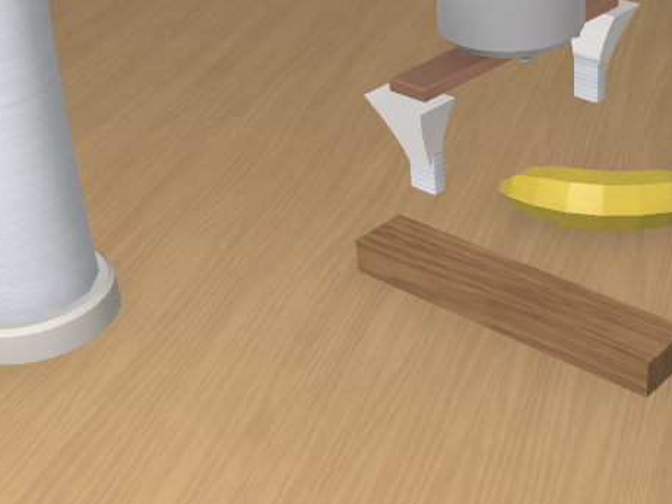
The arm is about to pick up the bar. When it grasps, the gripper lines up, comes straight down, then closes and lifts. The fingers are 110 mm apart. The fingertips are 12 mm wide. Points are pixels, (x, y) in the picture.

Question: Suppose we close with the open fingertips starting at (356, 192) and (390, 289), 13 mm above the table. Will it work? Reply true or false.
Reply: false
